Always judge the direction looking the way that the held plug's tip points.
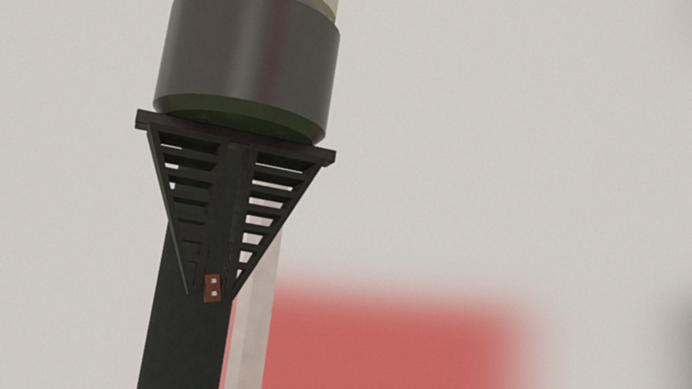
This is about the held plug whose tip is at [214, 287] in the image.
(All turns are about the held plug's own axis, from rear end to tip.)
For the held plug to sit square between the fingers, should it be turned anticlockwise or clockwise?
Anticlockwise
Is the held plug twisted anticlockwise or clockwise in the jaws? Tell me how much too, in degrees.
11° clockwise
